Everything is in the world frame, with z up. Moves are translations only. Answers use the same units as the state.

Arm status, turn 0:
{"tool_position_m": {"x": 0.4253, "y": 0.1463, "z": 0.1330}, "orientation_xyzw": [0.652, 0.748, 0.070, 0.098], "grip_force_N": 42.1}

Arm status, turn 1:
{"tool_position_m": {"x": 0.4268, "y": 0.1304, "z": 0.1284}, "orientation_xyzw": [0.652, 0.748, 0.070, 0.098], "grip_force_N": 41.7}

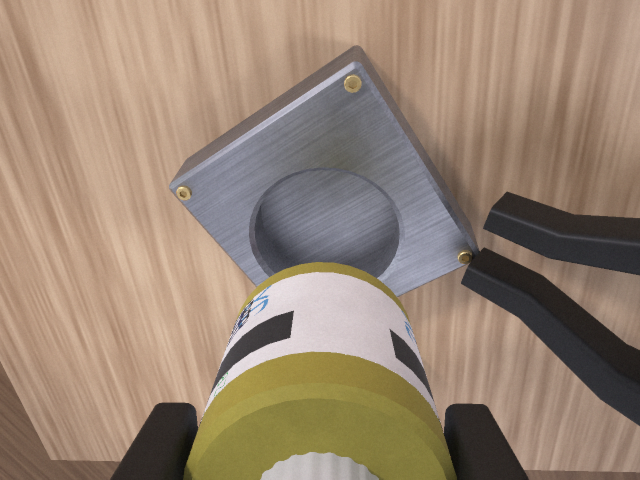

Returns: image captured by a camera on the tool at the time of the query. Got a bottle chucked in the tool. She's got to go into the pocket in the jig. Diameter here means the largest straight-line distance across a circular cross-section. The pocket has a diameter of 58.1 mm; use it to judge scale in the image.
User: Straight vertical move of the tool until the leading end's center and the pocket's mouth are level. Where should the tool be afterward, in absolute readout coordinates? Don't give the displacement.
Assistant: {"x": 0.4268, "y": 0.1304, "z": 0.0713}
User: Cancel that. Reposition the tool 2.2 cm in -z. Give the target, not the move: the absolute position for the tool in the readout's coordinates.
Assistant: {"x": 0.4268, "y": 0.1304, "z": 0.1064}
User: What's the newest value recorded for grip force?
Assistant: 41.7 N
